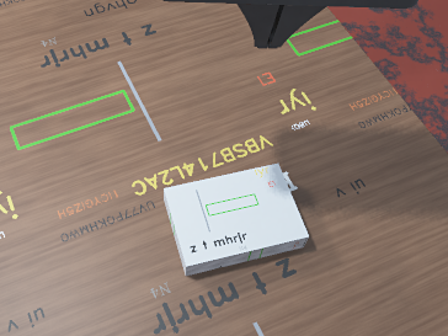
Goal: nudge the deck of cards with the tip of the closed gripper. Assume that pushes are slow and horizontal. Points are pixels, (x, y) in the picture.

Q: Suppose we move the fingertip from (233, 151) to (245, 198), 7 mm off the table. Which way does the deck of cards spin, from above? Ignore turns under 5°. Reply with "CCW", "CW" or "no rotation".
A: CW
